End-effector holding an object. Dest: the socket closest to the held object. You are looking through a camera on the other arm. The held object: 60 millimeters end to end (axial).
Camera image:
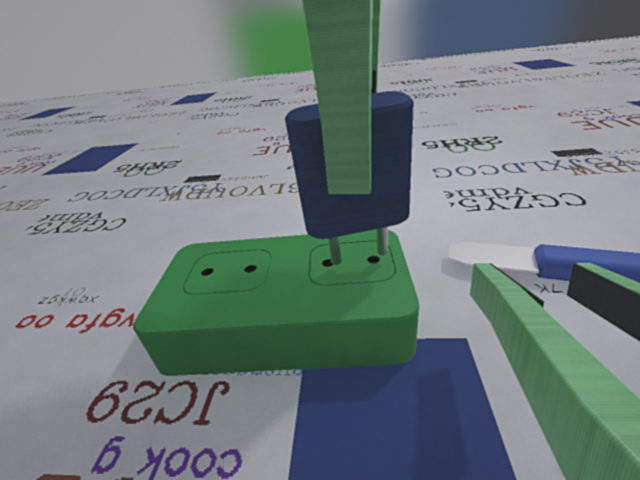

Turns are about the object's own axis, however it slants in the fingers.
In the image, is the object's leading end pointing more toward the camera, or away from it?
Away

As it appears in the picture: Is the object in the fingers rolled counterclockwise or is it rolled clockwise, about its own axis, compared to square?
Counterclockwise

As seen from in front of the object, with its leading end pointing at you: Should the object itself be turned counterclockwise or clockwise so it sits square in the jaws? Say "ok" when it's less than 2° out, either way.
Counterclockwise
